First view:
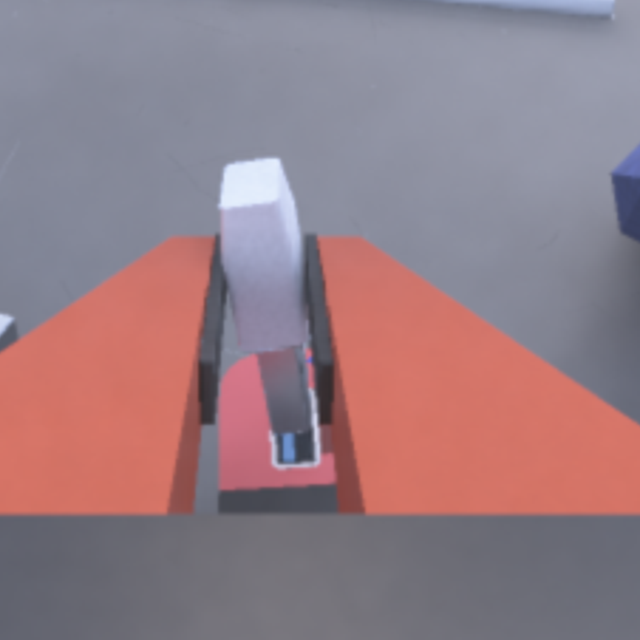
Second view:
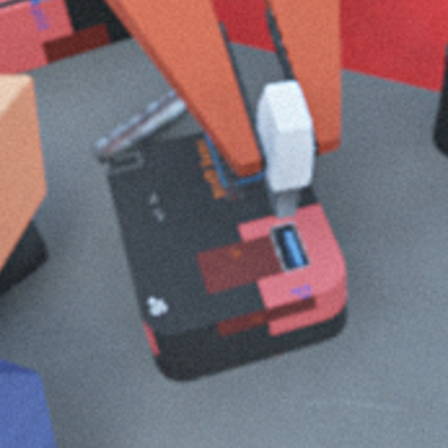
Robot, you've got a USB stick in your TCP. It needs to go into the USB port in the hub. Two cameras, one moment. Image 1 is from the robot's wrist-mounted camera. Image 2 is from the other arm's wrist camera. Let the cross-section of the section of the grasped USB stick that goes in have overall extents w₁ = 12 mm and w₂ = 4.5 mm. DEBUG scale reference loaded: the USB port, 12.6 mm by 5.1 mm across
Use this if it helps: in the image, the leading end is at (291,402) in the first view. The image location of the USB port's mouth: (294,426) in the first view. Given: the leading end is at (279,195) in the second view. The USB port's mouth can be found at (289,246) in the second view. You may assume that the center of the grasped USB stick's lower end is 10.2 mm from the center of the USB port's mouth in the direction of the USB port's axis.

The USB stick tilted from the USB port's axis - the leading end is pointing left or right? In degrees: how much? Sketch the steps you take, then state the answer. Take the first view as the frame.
Leading end at (291,402)
20 mm back along its center line: (264,257)
If it were straight, that would be at (283,271)
The difference has a component of 18.3 px left
At about 8.89 px/mm, that's 18.3 / 8.89 = 2.1 mm
Its upper end leans asin(2.1 / 20) = 6° that way, so its leading end points right
Answer: 6 degrees right

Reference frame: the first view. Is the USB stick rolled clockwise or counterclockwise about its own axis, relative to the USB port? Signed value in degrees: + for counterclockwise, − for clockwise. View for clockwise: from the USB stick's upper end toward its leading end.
-2

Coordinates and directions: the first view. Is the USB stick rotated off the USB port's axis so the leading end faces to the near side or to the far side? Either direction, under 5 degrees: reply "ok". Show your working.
If it were straight, the USB stick would be seen about 45° from end-on
It's seen about 54° from end-on
Its upper end leans 54 - 45 = 9° to the far side, so its leading end points to the near side
Answer: near side

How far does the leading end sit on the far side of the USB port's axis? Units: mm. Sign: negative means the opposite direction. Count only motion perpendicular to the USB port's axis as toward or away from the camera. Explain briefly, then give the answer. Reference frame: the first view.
The first view: leading end at (291,402), USB port at (294,426)
The second view: leading end at (279,195), USB port at (289,246)
Let g be the gap along the axis, d the offset away from the first view's camera, and s the offset to the right in the first view
s ≈ -0.2 mm
In the first view it looks 2.7 mm out along the axis: 0.69 g + 0.72 d = 2.7
In the second view it looks 11.0 mm out along the axis: 0.64 g - 0.75 d - 0.14 s = 11.0
Solving: g = 10.1 mm, d = -6.0 mm
Answer: -6.0

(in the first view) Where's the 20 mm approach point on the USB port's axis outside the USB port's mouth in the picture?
(287,306)

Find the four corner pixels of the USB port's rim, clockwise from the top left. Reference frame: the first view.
(273,392), (310,389), (316,463), (276,465)

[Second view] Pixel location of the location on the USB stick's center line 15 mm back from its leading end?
(283,152)

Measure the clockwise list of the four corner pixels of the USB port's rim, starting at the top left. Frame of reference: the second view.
(270,228), (292,222), (309,264), (286,271)

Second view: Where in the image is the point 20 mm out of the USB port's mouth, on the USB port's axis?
(282,183)

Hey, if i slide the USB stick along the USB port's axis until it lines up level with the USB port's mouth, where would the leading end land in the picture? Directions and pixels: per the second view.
(283,226)

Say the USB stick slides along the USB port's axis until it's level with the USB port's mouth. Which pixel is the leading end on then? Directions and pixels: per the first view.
(294,462)
